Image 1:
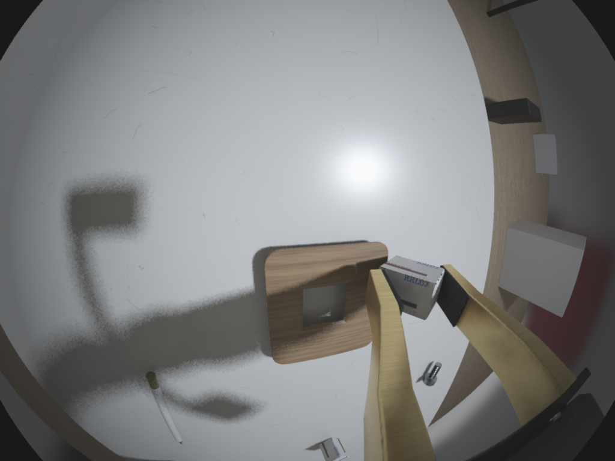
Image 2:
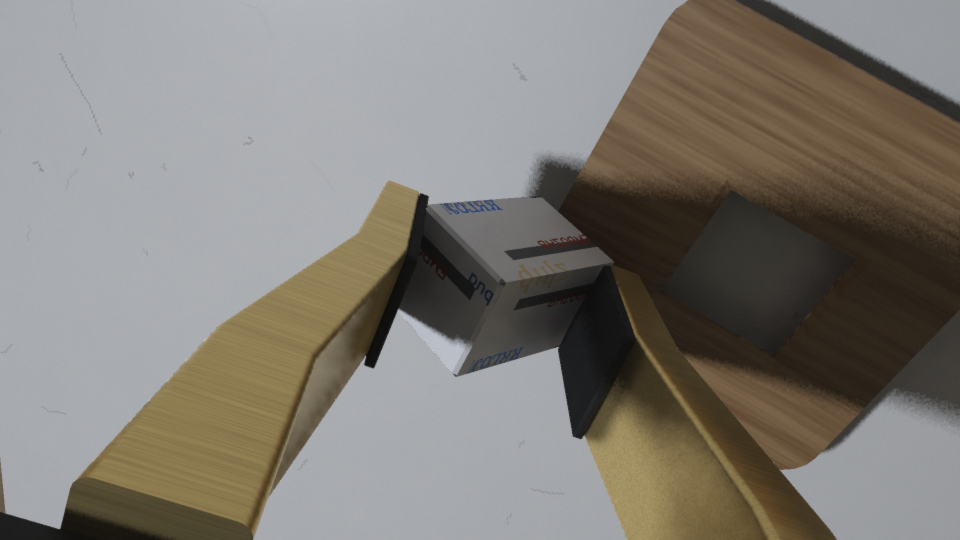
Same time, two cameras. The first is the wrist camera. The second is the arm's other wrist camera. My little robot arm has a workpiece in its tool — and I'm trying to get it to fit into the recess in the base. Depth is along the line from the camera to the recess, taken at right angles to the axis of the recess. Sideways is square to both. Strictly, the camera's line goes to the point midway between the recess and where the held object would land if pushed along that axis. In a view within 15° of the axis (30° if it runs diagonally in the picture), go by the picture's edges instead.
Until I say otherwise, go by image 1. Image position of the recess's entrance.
(325, 307)

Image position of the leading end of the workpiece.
(385, 277)

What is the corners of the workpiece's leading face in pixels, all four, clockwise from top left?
(379, 266), (394, 256), (389, 285), (374, 299)

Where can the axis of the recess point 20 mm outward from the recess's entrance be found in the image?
(338, 325)

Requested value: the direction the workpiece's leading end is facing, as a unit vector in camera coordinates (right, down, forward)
[-0.70, -0.19, 0.69]

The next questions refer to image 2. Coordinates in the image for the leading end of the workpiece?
(553, 270)

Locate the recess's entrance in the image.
(752, 279)

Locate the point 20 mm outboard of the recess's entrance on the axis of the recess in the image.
(747, 325)

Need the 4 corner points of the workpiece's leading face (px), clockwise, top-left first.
(542, 200), (612, 262), (564, 339), (502, 277)

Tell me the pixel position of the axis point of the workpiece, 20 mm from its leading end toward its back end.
(491, 281)

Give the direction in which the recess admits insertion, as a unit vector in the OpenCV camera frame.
[0.33, -0.43, 0.84]

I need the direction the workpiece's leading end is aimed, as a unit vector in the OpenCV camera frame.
[0.68, -0.12, 0.72]

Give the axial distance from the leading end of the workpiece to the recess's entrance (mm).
7.0 mm

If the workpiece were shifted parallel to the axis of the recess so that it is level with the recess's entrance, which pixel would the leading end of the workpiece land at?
(561, 256)

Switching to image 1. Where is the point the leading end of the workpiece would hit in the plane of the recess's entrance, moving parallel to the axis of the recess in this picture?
(379, 273)

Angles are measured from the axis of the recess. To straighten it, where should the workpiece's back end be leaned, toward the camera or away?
It should be leaned toward the camera.

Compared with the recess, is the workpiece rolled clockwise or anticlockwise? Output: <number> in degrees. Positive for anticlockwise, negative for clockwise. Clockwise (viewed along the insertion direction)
+1

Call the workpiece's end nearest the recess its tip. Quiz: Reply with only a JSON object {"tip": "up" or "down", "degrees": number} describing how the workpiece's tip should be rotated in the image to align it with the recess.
{"tip": "up", "degrees": 19}

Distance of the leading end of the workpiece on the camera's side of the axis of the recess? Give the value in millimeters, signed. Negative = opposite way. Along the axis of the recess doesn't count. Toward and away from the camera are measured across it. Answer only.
-12.2

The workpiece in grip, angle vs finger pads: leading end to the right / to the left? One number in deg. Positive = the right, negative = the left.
-45
